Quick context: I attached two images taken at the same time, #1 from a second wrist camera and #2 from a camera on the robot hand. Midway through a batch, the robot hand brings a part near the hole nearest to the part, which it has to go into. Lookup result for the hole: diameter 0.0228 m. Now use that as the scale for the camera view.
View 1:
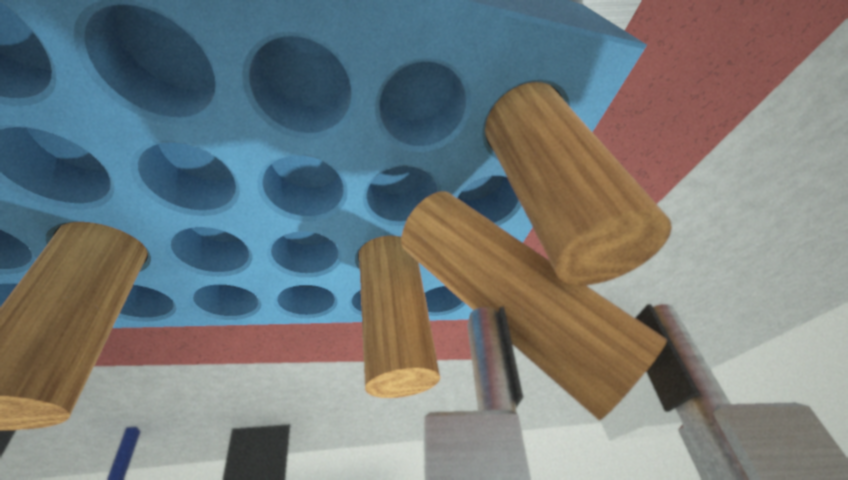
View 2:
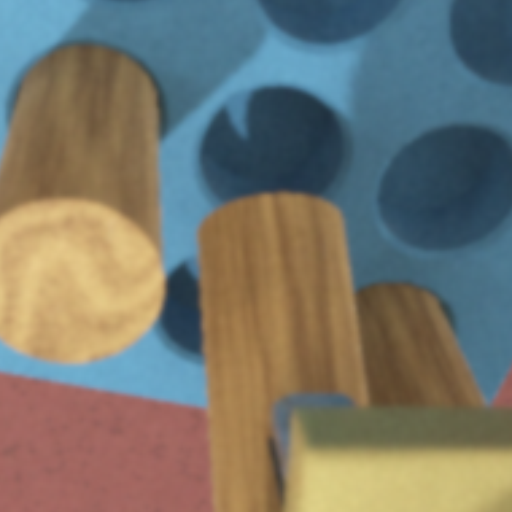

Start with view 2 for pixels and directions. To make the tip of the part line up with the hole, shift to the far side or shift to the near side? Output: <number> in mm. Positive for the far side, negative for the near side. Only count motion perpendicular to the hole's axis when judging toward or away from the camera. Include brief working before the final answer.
View 2: leading end at (269, 229), hole at (272, 157)
View 1: leading end at (429, 223), hole at (402, 198)
Let g be the gap along the axis, d the offset away from view 2's camera, and s the offset to the right in view 2
s ≈ -3.2 mm
In view 2 it looks 10.3 mm out along the axis: 0.44 g + 0.9 d + 0.02 s = 10.3
In view 1 it looks 8.9 mm out along the axis: 0.66 g - 0.15 d - 0.74 s = 8.9
Solving: g = 11.3 mm, d = 6.0 mm
Final answer: -6.0
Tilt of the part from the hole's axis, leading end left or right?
right
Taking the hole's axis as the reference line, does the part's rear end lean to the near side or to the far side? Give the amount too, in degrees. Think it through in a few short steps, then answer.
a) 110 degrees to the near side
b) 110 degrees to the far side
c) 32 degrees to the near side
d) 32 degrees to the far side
If it were straight, the part would be seen about 30° from end-on
It's seen about 62° from end-on
Its rear end leans 62 - 30 = 32° to the far side, so its leading end points to the near side
Final answer: d
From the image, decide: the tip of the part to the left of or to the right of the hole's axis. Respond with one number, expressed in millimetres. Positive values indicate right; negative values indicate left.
-3.2
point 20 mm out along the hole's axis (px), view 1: (411, 244)
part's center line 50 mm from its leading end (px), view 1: (576, 337)
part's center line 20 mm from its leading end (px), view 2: (281, 354)
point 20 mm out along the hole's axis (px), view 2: (289, 218)
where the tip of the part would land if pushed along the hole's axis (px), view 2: (261, 195)
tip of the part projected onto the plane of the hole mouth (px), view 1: (423, 199)
